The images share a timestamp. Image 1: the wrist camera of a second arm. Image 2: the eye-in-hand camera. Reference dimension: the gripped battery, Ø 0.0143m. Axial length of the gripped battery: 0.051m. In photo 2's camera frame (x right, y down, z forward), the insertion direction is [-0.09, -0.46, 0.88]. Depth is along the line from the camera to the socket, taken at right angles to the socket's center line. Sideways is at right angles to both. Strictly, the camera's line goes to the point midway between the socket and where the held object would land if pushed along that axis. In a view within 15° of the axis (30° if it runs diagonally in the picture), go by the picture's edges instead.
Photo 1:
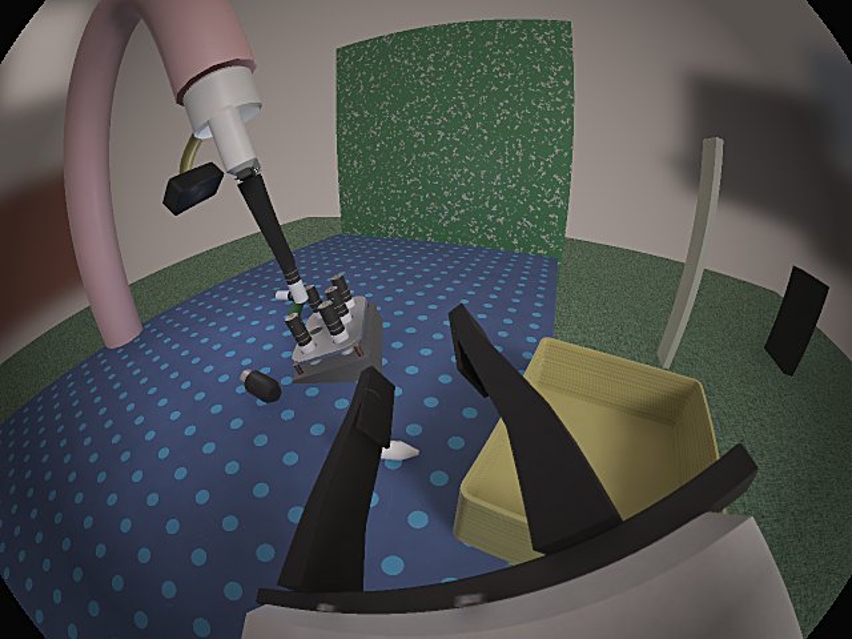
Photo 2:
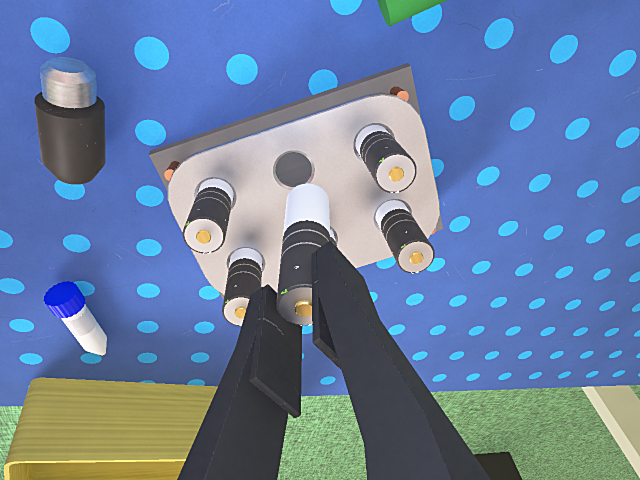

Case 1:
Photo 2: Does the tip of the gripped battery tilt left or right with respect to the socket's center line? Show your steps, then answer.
Tip at [307, 201]
50 mm back along its center line: [304, 306]
If it were straight, that would be at [322, 282]
The difference has a component of 21.2 px left
At about 4.11 px/mm, that's 21.2 / 4.11 = 5.2 mm
Its tail end leans asin(5.2 / 50) = 6° that way, so its tip points right
So: right
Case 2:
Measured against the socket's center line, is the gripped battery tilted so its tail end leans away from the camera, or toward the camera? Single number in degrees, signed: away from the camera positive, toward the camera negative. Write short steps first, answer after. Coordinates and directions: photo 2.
If it were straight, the gripped battery would be seen about 23° from end-on
It's seen about 31° from end-on
Its tail end leans 31 - 23 = 8° away from the camera, so its tip points toward the camera
So: 8
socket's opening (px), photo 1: [315, 330]
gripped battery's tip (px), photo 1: [301, 299]
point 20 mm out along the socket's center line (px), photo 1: [307, 313]
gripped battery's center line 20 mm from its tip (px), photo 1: [294, 282]
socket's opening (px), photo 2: [293, 170]
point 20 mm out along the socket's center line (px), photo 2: [296, 188]
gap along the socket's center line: 34.5 mm
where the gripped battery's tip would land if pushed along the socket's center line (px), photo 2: [301, 168]
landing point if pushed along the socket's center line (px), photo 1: [316, 328]
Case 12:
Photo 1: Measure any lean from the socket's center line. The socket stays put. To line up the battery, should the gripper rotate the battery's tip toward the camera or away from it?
Rotate the tip 9° toward the camera.
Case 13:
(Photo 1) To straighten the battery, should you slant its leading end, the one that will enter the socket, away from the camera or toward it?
toward
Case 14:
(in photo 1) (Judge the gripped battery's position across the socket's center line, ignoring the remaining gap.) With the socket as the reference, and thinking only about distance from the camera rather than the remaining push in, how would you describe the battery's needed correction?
Closer to the camera
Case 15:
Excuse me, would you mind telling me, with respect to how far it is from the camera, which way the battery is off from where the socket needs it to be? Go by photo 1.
Too far from the camera
